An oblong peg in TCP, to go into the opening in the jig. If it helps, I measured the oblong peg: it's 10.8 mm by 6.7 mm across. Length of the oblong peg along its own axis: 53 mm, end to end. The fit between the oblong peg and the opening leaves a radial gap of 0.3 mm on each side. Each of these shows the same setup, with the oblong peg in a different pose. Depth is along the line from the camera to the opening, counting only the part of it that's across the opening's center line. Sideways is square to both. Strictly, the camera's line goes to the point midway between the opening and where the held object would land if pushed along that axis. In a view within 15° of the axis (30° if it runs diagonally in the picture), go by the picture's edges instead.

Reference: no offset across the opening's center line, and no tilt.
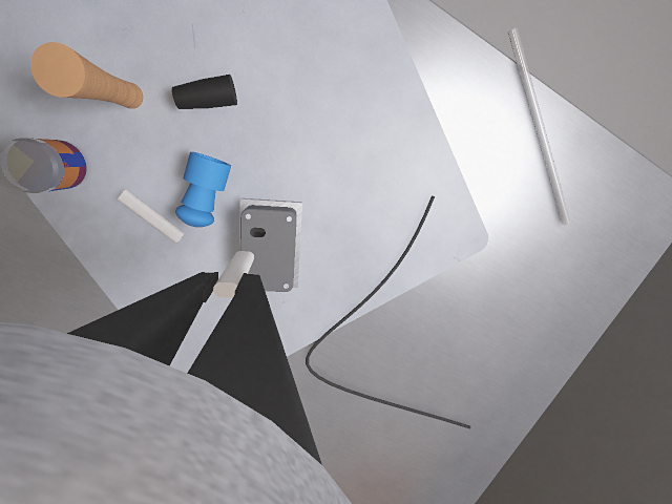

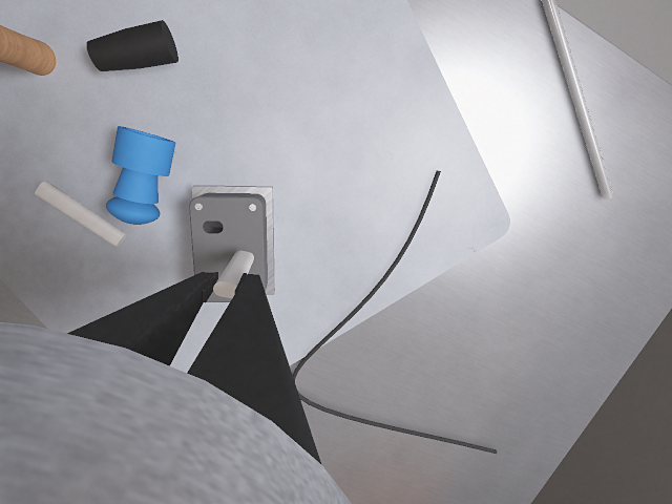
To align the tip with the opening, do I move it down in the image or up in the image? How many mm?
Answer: up, 15.5 mm
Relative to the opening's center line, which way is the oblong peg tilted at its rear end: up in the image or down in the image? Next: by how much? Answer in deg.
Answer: 0°
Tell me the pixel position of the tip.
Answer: x=244, y=257
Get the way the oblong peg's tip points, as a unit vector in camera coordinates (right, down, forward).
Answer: [-0.09, -0.25, 0.96]

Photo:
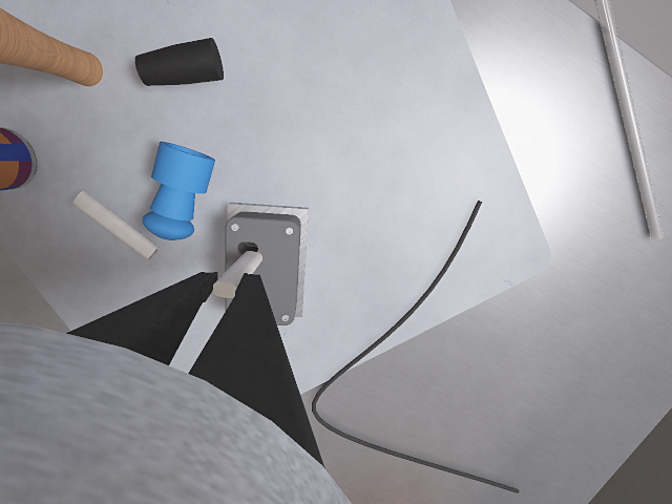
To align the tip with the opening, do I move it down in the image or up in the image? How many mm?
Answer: up, 5.0 mm
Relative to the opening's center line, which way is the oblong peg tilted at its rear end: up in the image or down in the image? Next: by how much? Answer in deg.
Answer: 0°
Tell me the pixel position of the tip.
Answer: x=253, y=257
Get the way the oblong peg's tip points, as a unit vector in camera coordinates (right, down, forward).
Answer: [0.01, -0.25, 0.97]

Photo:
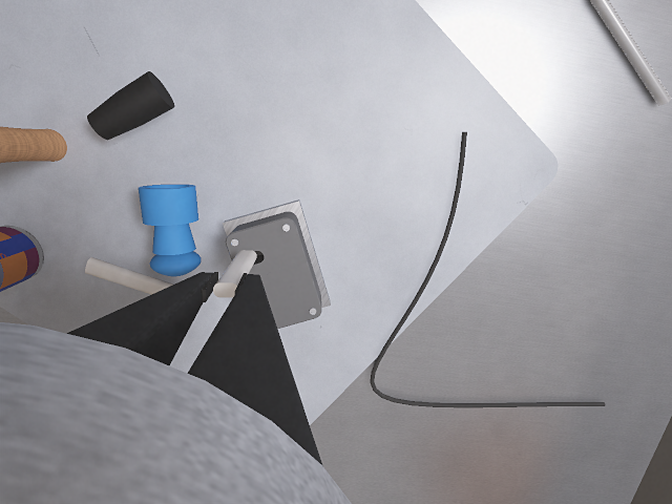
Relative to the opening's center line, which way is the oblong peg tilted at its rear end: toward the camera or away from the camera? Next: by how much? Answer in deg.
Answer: 0°
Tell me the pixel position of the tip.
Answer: x=247, y=256
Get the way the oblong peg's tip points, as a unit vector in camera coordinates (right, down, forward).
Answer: [-0.06, -0.26, 0.96]

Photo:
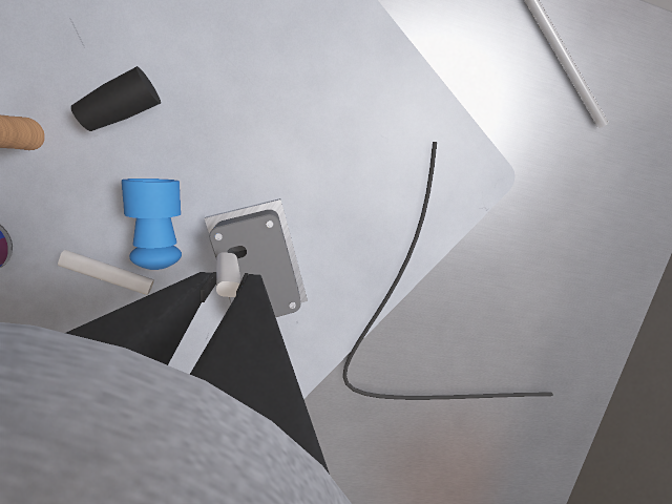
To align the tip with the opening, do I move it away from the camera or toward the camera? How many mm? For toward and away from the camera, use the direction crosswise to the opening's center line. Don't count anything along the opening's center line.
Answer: toward, 2.9 mm
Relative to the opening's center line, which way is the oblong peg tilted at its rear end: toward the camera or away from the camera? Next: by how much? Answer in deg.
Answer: toward, 4°
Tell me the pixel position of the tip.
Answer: x=227, y=258
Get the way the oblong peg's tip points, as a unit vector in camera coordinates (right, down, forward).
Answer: [-0.29, -0.23, 0.93]

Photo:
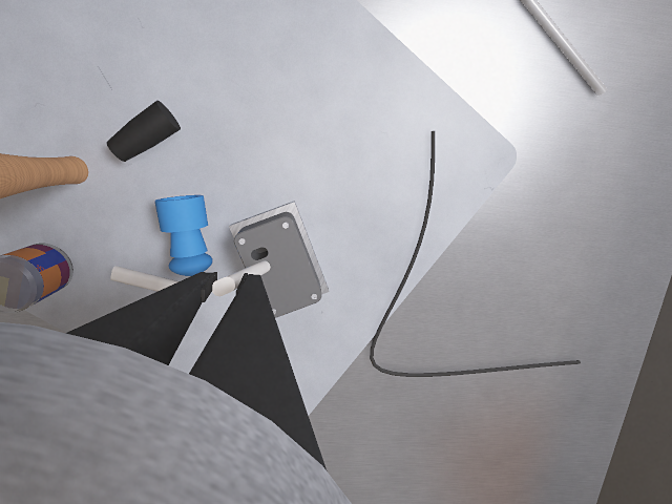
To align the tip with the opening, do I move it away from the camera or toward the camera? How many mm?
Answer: away, 1.9 mm
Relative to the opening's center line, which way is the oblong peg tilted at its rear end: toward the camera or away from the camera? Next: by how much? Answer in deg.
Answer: toward, 4°
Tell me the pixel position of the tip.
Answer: x=261, y=268
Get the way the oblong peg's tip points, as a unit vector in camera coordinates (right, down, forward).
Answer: [0.10, -0.10, 0.99]

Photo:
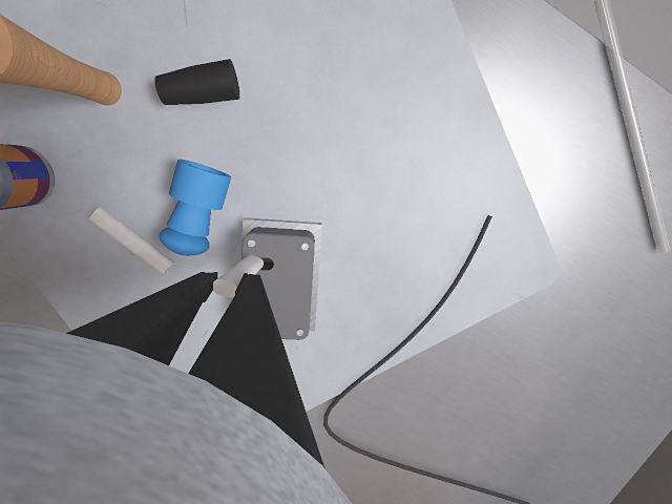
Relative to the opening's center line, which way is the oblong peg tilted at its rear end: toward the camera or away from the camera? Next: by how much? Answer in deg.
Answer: 0°
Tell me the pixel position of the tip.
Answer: x=254, y=262
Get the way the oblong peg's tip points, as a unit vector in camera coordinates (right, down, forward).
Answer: [0.02, -0.18, 0.98]

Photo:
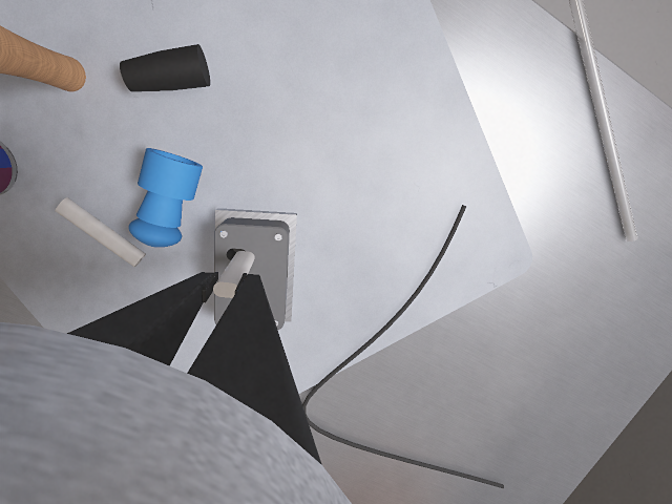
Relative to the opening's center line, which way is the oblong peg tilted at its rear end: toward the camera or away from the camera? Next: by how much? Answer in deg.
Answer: 0°
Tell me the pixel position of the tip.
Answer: x=244, y=257
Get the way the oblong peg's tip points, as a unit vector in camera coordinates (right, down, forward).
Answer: [-0.09, -0.25, 0.96]
